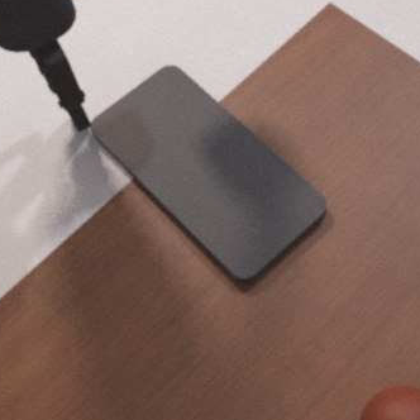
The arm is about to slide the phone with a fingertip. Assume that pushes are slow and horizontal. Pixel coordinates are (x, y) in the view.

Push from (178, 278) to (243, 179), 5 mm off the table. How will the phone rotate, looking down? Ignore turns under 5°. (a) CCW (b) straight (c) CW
a
